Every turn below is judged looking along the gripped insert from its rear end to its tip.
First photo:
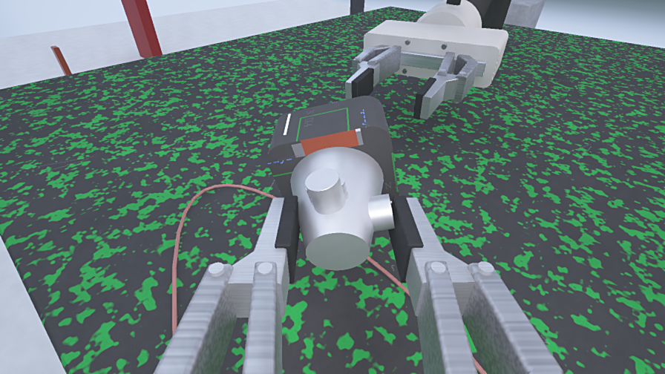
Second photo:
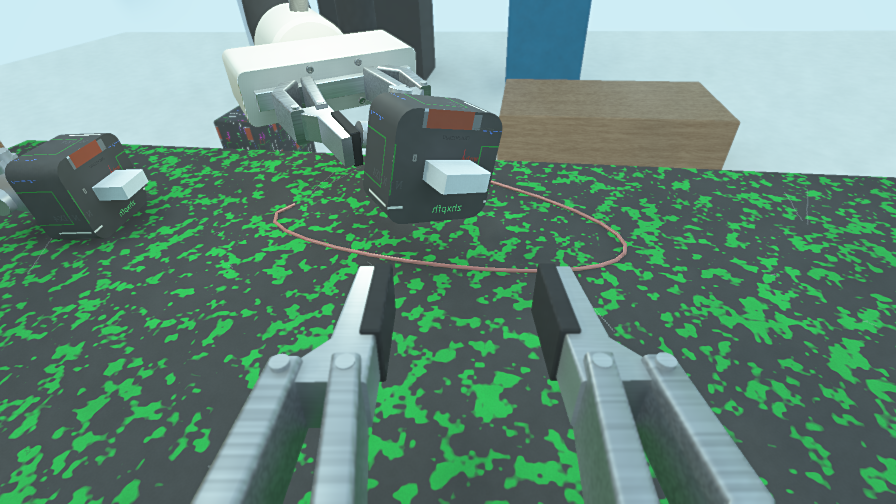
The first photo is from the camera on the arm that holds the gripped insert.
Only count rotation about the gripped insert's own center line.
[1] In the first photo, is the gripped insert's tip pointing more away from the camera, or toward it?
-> Away

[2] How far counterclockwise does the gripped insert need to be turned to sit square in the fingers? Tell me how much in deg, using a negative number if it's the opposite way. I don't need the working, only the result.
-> -14

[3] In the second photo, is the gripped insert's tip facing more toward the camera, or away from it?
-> Toward

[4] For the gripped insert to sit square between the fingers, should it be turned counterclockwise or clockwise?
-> Clockwise
